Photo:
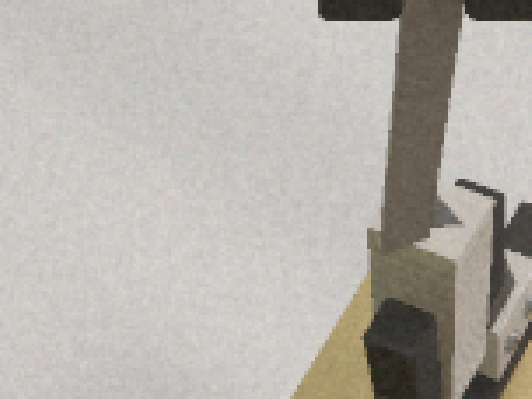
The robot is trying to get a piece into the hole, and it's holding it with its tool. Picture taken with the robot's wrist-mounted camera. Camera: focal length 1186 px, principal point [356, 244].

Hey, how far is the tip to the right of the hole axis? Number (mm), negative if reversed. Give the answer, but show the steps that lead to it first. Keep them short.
Tip at [397, 235], hole at [431, 212]
Gap along the axis ≈ 6.1 mm
Pushed straight in, it lands at [398, 263]
Its miss has a component of 34.0 px to the left
Scale that way ≈ 7.14 px/mm
Offset = 34.0 / 7.14 = 4.8 mm
So: -4.8

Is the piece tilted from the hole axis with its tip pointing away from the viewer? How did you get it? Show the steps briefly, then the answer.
If it were straight, the piece would be seen about 39° from end-on
It's seen about 37° from end-on
Its tail end leans 39 - 37 = 2° toward the viewer, so its tip points away from the viewer
So: yes

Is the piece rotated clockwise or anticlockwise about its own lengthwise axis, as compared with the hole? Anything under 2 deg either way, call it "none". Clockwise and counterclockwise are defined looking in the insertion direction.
anticlockwise

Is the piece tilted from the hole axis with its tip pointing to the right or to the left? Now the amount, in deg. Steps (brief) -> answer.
Tip at [397, 235]
30 mm back along its center line: [414, 78]
If it were straight, that would be at [390, 69]
The difference has a component of 24.2 px to the right
At about 8.79 px/mm, that's 24.2 / 8.79 = 2.8 mm
Its tail end leans asin(2.8 / 30) = 5° that way, so its tip points to the left
So: 5 deg left

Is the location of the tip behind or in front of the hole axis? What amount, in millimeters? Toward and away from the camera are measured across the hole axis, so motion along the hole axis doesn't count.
9.0 mm in front

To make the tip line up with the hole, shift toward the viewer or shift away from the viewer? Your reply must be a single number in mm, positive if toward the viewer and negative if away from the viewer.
-9.0

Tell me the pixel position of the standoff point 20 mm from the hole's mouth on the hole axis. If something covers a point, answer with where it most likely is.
[430, 112]

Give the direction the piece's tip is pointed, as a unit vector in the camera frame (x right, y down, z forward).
[-0.04, 0.59, 0.81]
